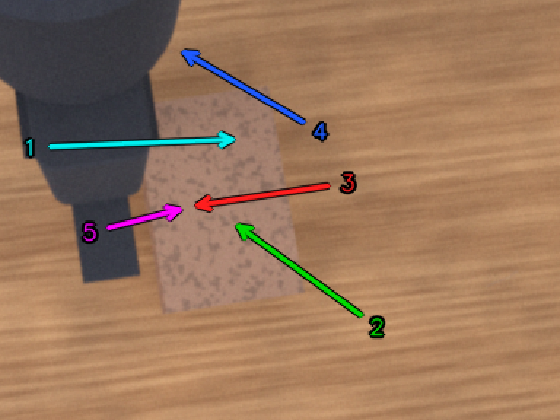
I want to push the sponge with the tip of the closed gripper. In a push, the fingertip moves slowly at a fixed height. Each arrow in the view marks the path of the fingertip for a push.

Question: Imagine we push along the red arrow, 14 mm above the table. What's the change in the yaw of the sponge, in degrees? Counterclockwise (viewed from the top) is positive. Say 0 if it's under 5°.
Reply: 0
